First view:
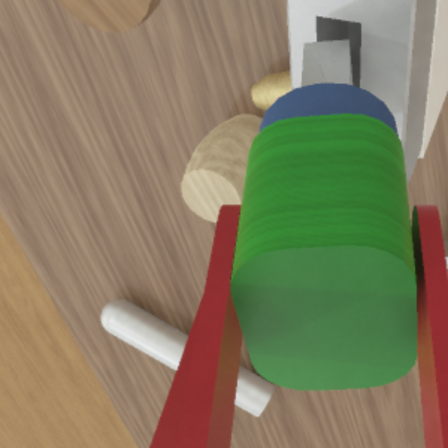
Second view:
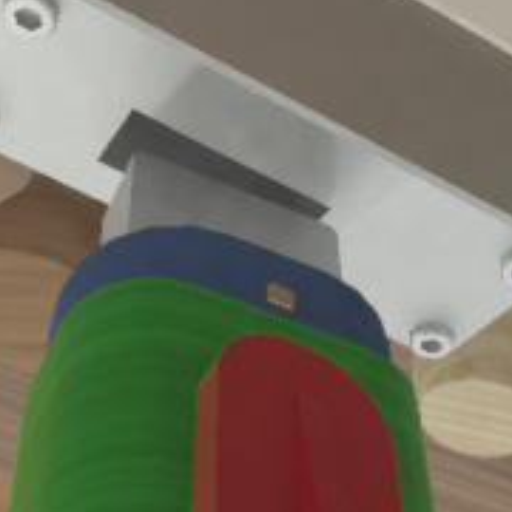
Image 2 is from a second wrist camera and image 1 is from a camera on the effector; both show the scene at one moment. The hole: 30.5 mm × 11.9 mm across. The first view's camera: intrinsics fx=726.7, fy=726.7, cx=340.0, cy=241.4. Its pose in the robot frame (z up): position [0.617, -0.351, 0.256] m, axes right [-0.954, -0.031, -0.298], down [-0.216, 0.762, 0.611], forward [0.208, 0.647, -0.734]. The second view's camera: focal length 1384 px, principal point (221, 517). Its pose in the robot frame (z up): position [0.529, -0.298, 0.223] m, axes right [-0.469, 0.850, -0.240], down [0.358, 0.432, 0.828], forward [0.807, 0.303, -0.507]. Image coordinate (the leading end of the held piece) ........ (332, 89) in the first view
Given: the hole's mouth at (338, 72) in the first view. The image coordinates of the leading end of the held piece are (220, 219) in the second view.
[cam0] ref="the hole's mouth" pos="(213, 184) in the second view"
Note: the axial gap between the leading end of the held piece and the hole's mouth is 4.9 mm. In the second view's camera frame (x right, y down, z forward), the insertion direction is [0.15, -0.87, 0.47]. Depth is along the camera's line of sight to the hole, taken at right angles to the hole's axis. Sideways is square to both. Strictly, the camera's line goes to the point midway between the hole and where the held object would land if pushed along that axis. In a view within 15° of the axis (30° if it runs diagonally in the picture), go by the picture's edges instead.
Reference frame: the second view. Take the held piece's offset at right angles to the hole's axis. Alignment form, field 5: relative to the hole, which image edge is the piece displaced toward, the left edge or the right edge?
Right edge
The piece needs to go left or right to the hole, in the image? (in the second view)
Left
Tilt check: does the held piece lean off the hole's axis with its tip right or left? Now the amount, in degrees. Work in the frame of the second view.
left, 6°
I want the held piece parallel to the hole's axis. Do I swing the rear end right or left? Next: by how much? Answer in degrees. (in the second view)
left, 6°
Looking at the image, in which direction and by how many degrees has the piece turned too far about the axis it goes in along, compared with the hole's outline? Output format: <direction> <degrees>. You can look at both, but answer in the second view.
counterclockwise 5
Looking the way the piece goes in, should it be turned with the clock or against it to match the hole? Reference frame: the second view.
With it
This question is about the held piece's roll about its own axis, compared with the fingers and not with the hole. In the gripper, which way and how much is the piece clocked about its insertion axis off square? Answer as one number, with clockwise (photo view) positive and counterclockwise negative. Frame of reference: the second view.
-5°
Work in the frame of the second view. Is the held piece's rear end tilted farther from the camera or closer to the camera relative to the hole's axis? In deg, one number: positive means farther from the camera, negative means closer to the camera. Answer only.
-16
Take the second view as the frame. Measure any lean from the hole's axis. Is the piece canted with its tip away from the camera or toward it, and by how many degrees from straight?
Tip away from the camera, 16°
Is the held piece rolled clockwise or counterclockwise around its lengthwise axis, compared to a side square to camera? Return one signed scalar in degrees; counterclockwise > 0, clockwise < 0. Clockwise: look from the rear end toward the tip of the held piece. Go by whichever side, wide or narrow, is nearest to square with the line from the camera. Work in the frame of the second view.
-25
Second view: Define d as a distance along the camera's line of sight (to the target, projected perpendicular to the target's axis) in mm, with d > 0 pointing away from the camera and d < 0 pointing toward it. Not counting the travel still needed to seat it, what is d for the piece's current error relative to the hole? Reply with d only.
0.9
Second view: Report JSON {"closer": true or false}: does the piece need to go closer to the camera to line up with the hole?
{"closer": true}
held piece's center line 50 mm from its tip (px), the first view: (330, 224)
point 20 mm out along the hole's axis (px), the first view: (313, 115)
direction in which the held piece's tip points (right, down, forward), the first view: [0.00, -0.72, 0.69]
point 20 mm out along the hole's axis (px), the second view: (190, 300)
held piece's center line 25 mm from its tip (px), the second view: (220, 335)
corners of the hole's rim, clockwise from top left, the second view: (132, 108), (330, 208), (286, 252), (96, 160)
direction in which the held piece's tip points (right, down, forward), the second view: [0.00, -0.72, 0.69]
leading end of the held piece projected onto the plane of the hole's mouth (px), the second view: (226, 191)
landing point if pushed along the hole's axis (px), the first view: (337, 79)
